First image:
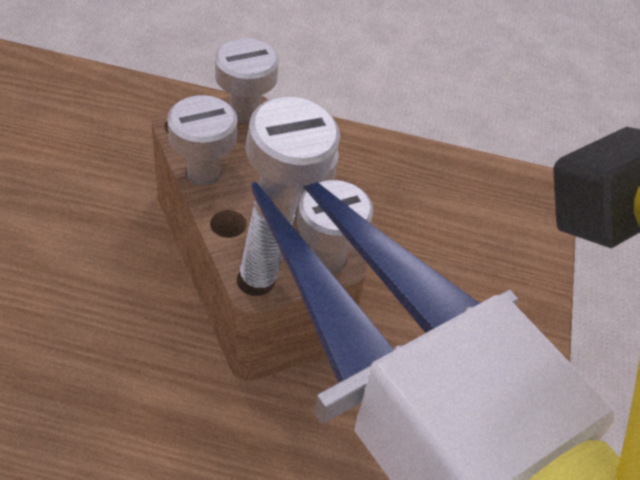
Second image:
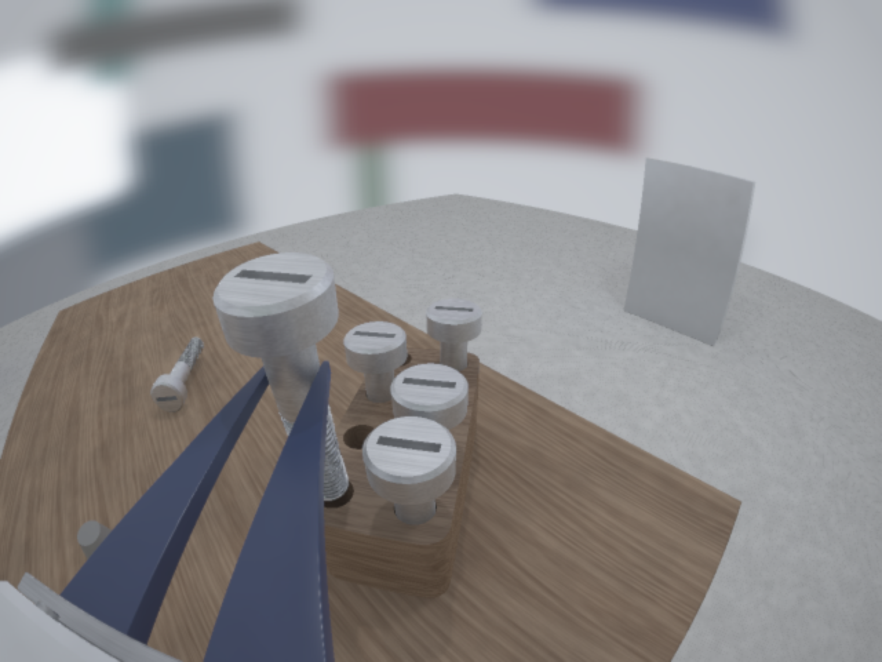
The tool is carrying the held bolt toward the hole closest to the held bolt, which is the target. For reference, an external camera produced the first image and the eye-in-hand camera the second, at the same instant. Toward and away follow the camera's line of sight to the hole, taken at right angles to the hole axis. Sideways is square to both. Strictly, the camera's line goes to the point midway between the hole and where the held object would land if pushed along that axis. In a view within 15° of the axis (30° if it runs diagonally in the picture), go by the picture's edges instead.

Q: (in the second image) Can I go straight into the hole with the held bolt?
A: No. Swing the held bolt's top 7° away from the camera, pivoting on its tip. Move the held bolt 1.1 mm right and 2.0 mm away from the camera. Then guide it straight in.
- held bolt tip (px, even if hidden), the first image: (258, 272)
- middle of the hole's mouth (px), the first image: (255, 280)
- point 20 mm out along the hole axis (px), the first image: (257, 256)
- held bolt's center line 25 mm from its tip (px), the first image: (265, 245)
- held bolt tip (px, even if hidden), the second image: (329, 484)
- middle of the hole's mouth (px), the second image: (333, 492)
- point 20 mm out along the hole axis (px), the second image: (325, 466)
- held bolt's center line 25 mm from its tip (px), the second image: (318, 454)
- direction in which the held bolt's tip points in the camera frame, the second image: [-0.03, 0.81, 0.58]
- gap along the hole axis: 9.2 mm
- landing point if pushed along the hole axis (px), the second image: (332, 495)
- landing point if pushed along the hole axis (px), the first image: (257, 283)
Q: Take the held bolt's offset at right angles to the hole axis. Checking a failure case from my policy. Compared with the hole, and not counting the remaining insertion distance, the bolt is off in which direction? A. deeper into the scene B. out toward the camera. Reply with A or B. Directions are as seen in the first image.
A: B
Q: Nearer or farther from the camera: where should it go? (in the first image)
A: farther
